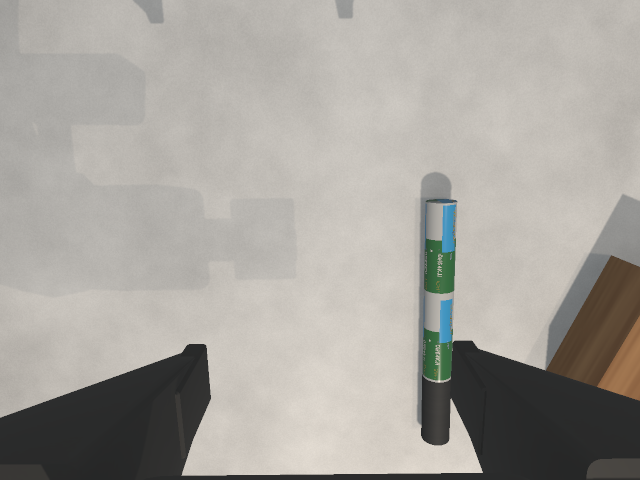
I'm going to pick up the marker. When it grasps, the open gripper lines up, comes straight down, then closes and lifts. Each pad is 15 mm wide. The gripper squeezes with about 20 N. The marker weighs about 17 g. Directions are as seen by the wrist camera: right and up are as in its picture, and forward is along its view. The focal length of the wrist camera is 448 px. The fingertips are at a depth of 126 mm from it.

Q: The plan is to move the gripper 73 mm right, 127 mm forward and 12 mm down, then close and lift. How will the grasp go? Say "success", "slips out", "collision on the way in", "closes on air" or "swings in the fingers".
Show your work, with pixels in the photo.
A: Open fingertips: (394, 326) and (515, 324)
Their height above the table: 4 mm
Way in: clear.
The fingers overlap it by 12 mm from their tips.
Width at the pads: 15 mm
Once gripped, the pads press on it head-on.
Weight: about 17 g
Center of mass: (438, 326), 1 mm horizontally from the middle of where it's gripped
The pads can hold that.
Answer: success

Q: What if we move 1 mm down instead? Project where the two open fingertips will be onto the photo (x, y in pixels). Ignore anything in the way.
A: (210, 374) and (452, 371)

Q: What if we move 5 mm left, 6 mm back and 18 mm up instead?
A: (185, 312) and (439, 308)
